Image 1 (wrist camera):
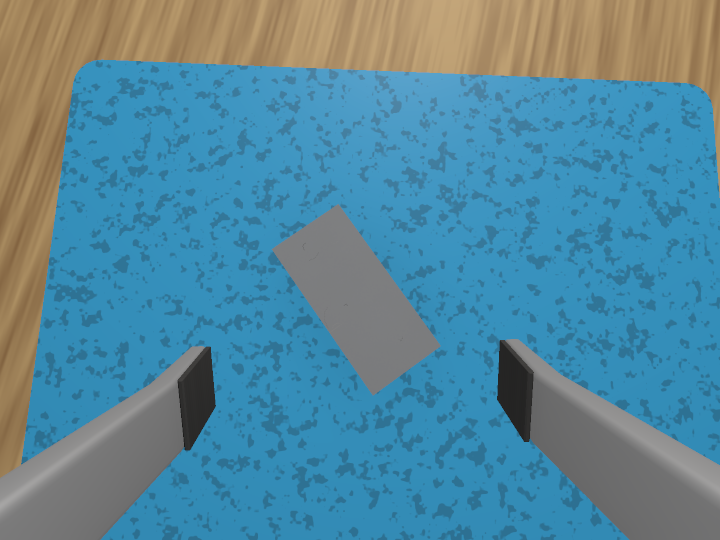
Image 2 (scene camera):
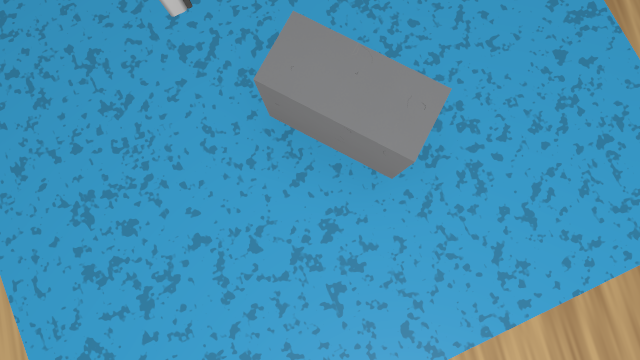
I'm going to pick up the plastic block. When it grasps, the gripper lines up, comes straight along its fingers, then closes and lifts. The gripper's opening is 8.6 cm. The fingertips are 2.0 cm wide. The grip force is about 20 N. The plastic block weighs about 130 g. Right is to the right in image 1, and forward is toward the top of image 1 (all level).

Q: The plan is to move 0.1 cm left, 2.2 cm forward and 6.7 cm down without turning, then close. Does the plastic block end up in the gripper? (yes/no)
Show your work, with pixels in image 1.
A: Open fingertips: (259, 315) and (450, 311)
Their height above the table: 4.2 cm
Way in: clear.
The fingers overlap it by 1.4 cm from their tips.
Width at the pads: 5.2 cm
Once gripped, the pads press on it head-on.
Weight: about 130 g
Center of mass: (355, 301)
The pads can hold that.
Answer: yes
